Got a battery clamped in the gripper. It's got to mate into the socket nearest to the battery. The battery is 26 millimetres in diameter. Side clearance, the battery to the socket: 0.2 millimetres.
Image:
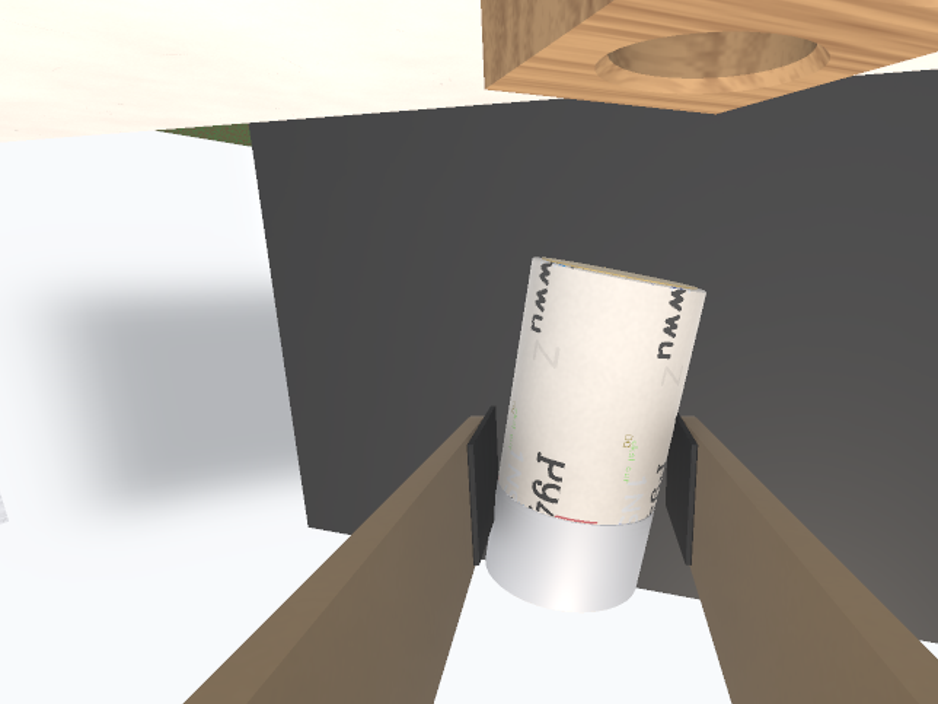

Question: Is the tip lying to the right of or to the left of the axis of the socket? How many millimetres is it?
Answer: Left, 11.2 mm
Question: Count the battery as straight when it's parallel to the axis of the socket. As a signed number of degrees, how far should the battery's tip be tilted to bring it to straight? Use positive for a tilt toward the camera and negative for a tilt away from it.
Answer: +2°
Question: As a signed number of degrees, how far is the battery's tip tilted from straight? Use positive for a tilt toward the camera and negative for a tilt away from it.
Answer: -2°
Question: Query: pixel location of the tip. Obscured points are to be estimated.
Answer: x=619, y=272
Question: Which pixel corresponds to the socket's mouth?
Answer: x=708, y=68
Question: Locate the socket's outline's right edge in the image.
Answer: x=812, y=65
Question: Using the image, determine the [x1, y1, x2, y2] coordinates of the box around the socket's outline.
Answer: [608, 36, 814, 91]
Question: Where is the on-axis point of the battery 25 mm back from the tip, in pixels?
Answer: x=588, y=432
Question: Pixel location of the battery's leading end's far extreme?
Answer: x=624, y=271
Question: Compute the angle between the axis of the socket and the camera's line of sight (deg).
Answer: 77°
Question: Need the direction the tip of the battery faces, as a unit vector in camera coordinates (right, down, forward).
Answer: [0.18, -0.94, -0.29]
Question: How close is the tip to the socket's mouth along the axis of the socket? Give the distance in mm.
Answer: 26.0 mm
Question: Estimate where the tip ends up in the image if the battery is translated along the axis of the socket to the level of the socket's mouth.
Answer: x=623, y=73
